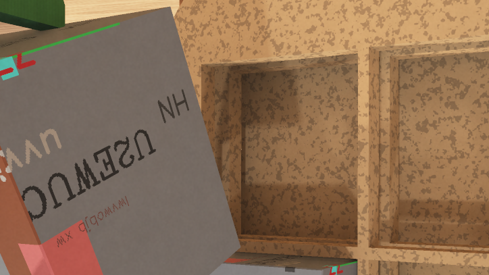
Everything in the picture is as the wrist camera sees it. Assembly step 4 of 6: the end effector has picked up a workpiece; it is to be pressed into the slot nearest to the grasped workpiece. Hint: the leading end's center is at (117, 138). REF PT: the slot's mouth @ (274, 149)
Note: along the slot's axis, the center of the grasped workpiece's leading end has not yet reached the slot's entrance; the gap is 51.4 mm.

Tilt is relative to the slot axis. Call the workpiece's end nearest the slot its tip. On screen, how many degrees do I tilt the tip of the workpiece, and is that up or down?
25°, down
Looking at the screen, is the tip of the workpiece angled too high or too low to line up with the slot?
Too high
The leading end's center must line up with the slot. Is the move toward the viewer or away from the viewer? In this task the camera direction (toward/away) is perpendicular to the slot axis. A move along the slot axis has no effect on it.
toward
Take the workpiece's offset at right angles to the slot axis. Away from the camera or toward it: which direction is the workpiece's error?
Away from the camera.
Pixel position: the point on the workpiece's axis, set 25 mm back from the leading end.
(24, 186)
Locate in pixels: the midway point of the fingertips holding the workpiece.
(57, 183)
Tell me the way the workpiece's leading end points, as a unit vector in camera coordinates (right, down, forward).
[0.43, -0.42, 0.80]
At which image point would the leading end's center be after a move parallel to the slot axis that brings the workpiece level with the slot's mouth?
(253, 149)
